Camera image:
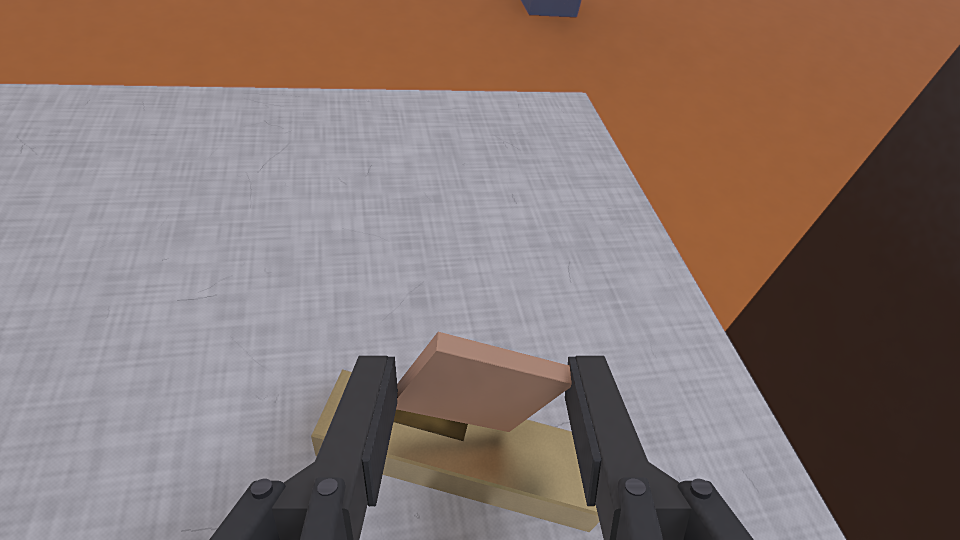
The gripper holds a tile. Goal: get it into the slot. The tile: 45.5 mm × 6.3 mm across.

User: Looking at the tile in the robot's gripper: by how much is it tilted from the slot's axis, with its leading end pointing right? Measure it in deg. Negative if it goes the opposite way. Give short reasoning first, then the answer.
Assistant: Leading end at (451, 412)
30 mm back along its center line: (488, 377)
If it were straight, that would be at (460, 368)
The difference has a component of 28.9 px right
At about 3.17 px/mm, that's 28.9 / 3.17 = 9.1 mm
Its rear end leans asin(9.1 / 30) = 18° that way, so its leading end points left
=> -18

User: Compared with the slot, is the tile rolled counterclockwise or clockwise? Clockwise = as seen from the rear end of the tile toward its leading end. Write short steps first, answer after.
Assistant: Across its leading end, its midline runs from (390, 399) to (508, 424)
Matched to the slot, that would run from (393, 386) to (507, 436)
So it's rolled about 13° counterclockwise
=> counterclockwise

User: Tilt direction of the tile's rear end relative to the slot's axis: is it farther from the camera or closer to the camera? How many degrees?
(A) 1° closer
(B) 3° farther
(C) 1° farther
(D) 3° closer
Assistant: D

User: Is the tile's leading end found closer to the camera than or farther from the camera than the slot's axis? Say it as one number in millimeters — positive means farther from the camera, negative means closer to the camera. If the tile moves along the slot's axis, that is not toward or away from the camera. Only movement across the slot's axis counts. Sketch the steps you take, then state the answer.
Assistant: Leading end at (451, 412), slot at (405, 414)
Gap along the axis ≈ 13.8 mm
Pushed straight in, it lands at (448, 429)
Its miss has a component of 10.0 px closer to the camera
Scale that way ≈ 2.49 px/mm
Offset = 10.0 / 2.49 = 4.0 mm
=> -4.0

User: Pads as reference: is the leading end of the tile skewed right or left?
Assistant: left
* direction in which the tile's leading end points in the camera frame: [-0.43, 0.55, 0.72]
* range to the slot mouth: 21.3 cm
